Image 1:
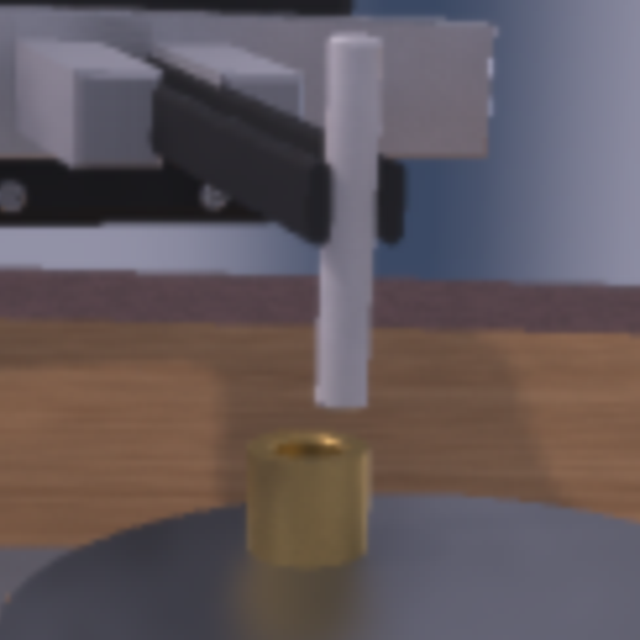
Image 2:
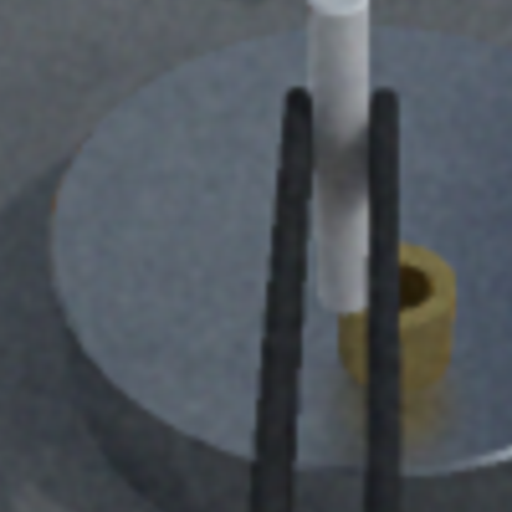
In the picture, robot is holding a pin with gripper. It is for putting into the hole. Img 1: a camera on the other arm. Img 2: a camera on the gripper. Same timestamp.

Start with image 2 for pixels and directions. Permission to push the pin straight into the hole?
No. Shift the pin 6.4 mm right and 5.8 mm away from the camera. Then push it straight in.
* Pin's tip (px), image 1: [340, 404]
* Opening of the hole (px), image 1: [308, 446]
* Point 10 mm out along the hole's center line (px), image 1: [308, 365]
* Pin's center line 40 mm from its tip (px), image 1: [354, 72]
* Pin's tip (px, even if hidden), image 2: [344, 298]
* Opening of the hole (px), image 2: [397, 283]
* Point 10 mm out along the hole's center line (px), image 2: [400, 226]
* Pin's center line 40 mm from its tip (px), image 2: [339, 26]
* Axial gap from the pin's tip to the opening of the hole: 3.2 mm
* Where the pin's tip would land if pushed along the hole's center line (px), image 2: [344, 315]
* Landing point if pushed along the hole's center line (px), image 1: [340, 429]
